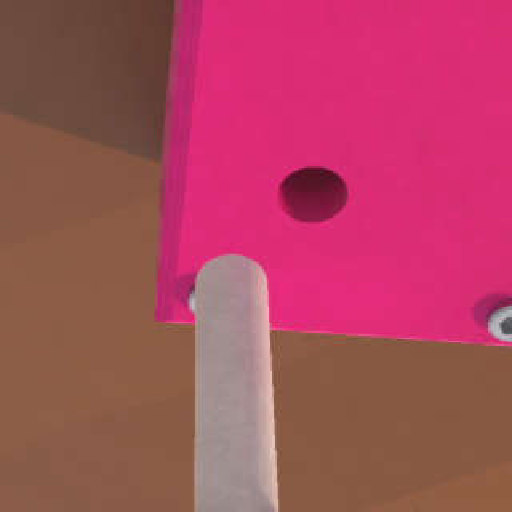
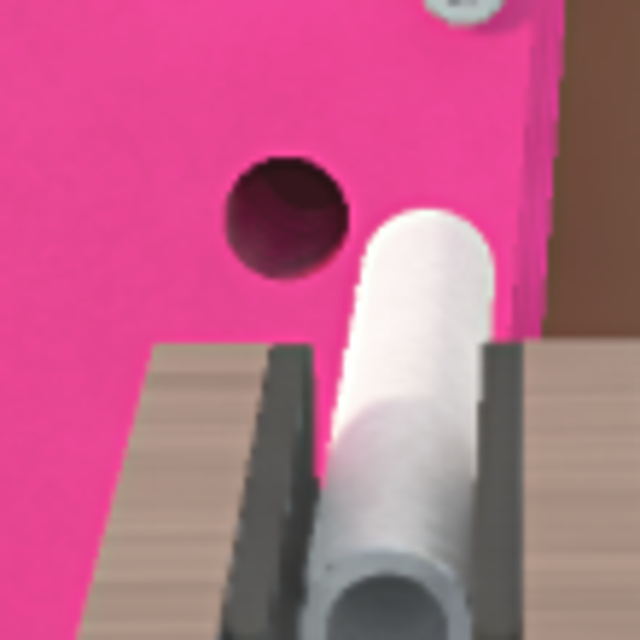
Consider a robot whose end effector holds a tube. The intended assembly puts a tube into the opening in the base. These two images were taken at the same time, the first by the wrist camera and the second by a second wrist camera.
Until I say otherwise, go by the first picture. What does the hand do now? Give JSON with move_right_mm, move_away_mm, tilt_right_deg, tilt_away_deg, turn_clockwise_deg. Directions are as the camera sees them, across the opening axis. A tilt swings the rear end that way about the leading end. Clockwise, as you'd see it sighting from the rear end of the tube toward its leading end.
{"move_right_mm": 7.7, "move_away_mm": 1.2, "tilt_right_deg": -1, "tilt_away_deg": 6, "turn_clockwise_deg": 0}
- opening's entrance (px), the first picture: (312, 195)
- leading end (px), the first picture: (231, 284)
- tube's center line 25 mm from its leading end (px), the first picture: (235, 464)
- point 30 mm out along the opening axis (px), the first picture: (324, 414)
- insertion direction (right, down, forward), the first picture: [0.01, -0.69, 0.73]
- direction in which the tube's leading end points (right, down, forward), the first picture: [0.00, -0.61, 0.79]
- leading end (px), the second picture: (428, 273)
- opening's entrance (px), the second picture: (286, 218)
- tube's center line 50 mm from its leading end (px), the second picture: (387, 630)
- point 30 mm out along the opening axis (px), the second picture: (246, 313)
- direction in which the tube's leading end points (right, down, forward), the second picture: [0.02, -0.15, 0.99]
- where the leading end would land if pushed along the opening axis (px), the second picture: (434, 231)
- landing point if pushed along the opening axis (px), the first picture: (231, 188)
